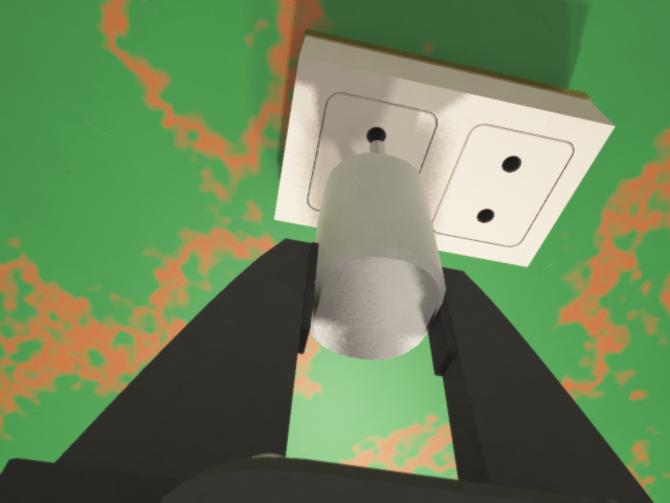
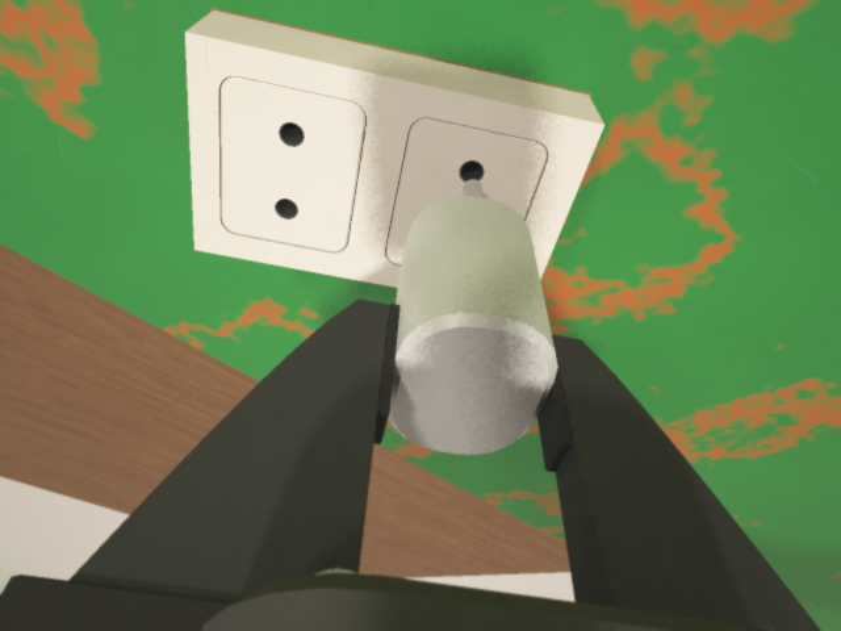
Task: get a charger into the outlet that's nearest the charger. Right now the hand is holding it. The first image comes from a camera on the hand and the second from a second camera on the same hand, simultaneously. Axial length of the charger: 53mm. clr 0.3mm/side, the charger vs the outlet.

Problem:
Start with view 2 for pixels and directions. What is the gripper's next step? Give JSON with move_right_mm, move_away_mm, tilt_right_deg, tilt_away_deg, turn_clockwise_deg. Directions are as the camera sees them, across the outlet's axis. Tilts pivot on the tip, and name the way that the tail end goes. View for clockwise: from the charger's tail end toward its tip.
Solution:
{"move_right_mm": 0.0, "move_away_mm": -0.2, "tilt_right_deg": 0, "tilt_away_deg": 0, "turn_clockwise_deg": 0}
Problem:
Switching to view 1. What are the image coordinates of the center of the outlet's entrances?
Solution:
[368, 164]
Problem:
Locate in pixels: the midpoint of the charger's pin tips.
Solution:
[368, 176]
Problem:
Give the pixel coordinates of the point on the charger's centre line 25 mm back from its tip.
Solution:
[370, 228]
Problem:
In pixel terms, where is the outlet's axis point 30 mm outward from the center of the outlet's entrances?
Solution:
[370, 224]
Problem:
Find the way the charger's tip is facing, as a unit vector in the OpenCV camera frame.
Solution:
[0.04, -0.63, 0.78]
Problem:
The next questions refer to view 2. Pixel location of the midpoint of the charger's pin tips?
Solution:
[461, 224]
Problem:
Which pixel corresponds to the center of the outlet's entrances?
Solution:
[461, 208]
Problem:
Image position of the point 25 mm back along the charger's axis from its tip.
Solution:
[464, 289]
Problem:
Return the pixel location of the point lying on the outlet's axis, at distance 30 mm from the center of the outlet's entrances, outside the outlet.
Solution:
[464, 282]
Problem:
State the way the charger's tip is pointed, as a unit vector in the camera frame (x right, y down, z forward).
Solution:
[0.04, -0.63, 0.78]
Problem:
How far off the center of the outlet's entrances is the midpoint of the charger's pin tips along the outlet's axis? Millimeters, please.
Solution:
7.0 mm
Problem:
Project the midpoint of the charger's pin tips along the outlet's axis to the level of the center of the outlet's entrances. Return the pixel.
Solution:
[461, 209]
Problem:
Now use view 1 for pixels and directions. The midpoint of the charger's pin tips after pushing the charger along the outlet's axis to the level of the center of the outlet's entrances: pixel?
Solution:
[368, 164]
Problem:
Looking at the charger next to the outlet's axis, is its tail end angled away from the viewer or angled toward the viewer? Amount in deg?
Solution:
0°
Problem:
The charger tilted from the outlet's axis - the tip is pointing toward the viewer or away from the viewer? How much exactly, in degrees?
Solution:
0°
